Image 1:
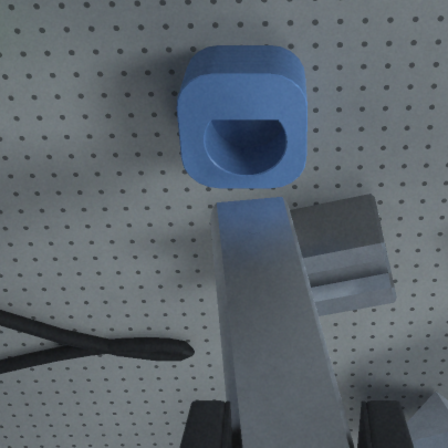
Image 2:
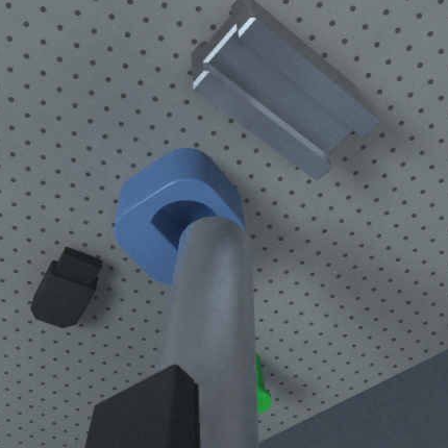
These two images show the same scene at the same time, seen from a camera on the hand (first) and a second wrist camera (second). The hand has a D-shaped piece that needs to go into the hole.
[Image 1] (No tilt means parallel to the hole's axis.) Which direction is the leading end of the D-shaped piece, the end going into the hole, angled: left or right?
left
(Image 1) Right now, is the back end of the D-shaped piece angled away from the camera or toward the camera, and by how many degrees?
Toward the camera, 2 degrees
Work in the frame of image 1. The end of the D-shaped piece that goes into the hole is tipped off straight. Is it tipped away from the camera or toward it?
away
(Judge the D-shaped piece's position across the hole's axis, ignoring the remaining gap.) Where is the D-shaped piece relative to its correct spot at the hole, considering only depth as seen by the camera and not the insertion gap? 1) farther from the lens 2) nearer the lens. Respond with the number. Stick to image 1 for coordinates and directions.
1
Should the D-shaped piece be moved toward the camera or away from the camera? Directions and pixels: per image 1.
toward the camera
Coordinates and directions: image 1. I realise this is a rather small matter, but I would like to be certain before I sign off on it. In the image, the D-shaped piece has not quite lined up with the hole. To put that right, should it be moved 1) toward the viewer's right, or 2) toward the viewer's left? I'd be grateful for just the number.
2
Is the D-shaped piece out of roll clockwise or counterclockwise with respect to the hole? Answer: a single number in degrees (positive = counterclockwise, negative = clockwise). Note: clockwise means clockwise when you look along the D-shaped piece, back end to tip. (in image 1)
0
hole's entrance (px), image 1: x=245, y=141
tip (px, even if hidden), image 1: x=250, y=216
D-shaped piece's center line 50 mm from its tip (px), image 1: x=272, y=341
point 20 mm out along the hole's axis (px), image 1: x=242, y=176
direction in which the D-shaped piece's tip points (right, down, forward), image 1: [-0.15, -0.48, 0.86]
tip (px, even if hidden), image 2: x=215, y=247
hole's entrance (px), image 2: x=185, y=230
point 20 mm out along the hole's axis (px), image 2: x=186, y=265
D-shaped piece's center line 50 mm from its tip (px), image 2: x=207, y=351
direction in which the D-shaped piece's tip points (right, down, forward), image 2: [0.09, -0.38, 0.92]
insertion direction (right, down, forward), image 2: [-0.01, -0.48, 0.88]
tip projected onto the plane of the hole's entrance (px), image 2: x=211, y=209
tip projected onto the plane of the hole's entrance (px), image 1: x=253, y=175
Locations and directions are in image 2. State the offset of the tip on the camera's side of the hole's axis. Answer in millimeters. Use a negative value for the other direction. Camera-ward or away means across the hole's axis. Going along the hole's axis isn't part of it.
9.1
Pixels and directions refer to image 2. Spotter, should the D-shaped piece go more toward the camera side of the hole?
No
